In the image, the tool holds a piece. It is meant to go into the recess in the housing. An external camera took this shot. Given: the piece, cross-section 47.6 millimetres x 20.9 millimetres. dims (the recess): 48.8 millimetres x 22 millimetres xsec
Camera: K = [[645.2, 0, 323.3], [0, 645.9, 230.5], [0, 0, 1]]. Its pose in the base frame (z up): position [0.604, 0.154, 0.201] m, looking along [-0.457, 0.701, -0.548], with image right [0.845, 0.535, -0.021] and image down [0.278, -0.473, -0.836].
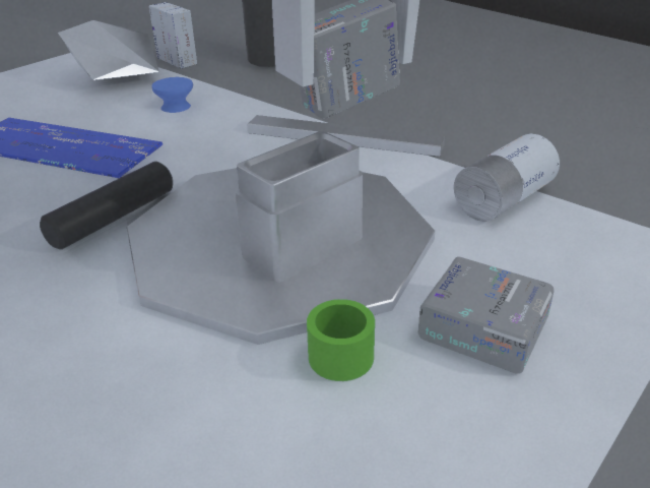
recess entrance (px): (298, 155)
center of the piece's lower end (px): (351, 94)
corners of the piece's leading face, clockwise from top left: (302, 104), (377, 72), (400, 85), (322, 119)
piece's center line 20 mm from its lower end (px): (347, 57)
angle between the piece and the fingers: 11°
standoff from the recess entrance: 21.5 mm
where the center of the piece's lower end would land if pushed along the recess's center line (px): (351, 134)
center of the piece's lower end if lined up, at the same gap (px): (297, 114)

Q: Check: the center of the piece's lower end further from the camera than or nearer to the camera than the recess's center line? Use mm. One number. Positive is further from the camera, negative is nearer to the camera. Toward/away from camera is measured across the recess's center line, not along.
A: 22.5

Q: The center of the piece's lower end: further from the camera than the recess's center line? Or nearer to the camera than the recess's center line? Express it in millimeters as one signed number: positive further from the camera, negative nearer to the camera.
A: 22.5

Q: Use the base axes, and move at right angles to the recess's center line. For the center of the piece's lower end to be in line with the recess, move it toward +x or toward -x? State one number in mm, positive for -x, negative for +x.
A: 10.1

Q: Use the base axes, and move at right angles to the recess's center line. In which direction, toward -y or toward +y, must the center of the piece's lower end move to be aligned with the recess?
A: -y

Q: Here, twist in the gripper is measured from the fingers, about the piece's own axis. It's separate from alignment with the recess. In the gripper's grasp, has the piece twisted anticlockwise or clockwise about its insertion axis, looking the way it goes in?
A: Clockwise

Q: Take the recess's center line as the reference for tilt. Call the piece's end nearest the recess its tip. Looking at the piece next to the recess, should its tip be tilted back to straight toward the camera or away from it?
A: Its tip should be tilted back toward the camera.

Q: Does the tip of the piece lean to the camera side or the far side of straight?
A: It leans to the far side, by 8°.

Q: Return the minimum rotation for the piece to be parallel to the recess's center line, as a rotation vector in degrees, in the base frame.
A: [-10, 1, 0]

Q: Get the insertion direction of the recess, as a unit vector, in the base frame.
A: [0.00, 0.00, -1.00]

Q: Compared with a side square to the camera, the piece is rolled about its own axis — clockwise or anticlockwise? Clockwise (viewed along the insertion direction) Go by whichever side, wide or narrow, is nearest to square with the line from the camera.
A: anticlockwise

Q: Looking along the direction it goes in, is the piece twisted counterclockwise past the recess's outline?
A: No.

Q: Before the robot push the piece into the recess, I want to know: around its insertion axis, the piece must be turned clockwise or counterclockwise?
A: Counterclockwise
